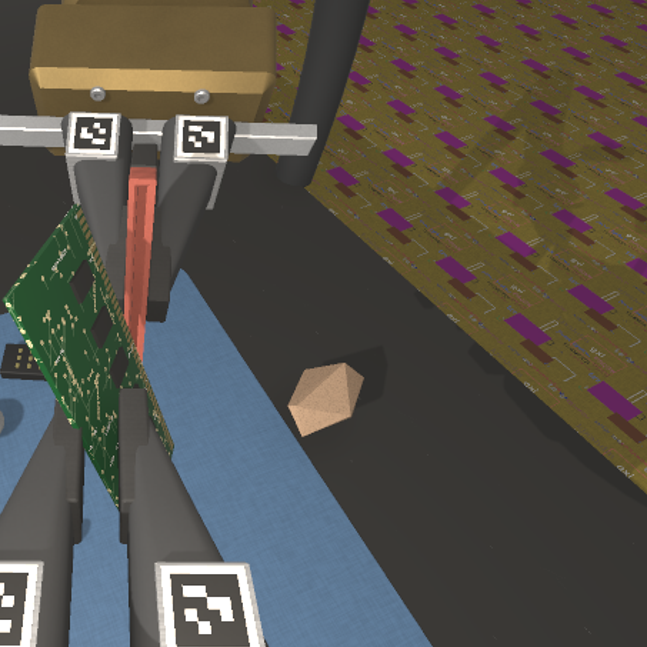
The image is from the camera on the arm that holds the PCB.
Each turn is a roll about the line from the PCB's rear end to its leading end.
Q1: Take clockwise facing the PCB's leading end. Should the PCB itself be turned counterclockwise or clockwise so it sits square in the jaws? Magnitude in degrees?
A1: 21 deg counterclockwise

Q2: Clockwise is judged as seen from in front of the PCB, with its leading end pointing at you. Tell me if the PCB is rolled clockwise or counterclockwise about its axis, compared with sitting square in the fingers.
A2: clockwise
